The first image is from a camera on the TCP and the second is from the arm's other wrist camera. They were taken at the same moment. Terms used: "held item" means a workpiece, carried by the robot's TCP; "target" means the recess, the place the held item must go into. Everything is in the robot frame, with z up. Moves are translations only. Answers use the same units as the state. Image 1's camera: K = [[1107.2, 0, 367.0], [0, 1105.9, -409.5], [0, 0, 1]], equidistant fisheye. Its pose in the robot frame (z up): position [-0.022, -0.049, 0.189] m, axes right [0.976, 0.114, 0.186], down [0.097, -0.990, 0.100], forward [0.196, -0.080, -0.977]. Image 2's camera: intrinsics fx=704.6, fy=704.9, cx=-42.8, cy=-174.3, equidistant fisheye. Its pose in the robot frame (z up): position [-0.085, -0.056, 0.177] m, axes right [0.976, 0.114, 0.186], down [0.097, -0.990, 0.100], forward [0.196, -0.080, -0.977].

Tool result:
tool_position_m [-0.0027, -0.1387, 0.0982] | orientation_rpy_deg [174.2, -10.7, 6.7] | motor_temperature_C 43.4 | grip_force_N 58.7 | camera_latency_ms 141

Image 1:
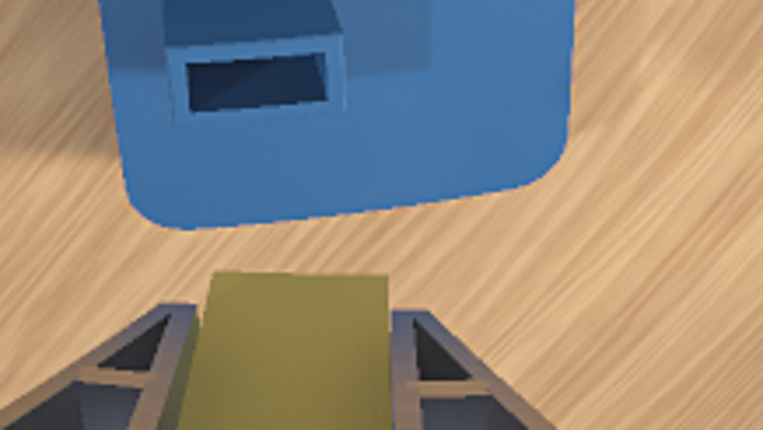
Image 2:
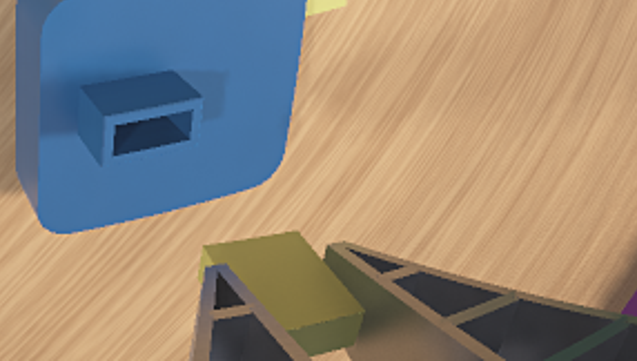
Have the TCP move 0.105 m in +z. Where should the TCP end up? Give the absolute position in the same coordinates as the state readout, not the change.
[-0.0027, -0.1387, 0.2032]
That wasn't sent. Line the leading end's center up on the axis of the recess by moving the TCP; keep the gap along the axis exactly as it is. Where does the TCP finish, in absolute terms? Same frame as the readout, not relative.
[-0.0035, -0.1347, 0.0982]
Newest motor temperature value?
43.4 C
